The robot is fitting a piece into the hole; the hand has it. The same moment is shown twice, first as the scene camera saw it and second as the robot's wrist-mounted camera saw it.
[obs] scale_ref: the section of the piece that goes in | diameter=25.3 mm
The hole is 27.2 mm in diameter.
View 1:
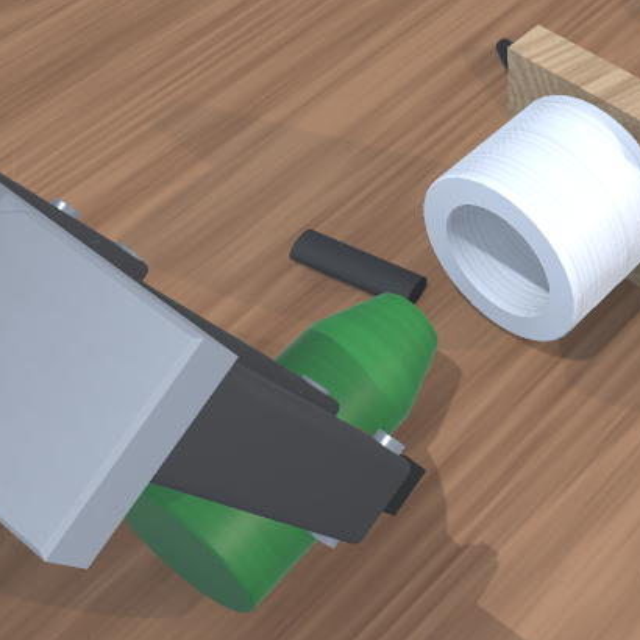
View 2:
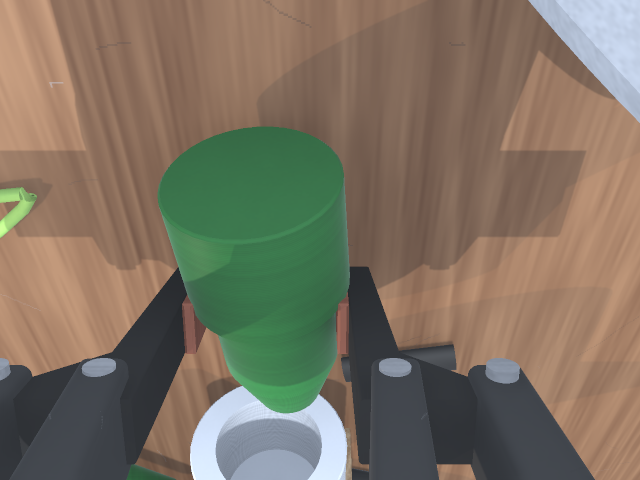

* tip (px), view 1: (407, 323)
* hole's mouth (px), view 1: (497, 262)
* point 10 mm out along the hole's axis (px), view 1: (464, 291)
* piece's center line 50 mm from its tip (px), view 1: (231, 500)
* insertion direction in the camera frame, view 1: [0.62, -0.64, 0.45]
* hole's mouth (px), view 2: (268, 445)
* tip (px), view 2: (288, 385)
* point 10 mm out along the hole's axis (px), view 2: (266, 424)
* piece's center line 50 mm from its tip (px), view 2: (260, 231)
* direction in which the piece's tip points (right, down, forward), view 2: [0.07, 0.72, 0.69]
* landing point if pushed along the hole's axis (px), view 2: (291, 430)
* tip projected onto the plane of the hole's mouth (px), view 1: (476, 263)

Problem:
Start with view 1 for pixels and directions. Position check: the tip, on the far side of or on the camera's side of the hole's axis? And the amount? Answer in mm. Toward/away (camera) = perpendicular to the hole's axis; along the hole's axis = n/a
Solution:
far side, 7 mm

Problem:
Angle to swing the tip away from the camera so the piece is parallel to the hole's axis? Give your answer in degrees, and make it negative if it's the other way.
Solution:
-2

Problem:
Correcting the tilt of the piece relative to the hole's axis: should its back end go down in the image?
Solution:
no

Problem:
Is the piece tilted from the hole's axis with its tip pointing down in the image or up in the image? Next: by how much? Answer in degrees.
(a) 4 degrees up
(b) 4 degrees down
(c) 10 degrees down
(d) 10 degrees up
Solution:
a
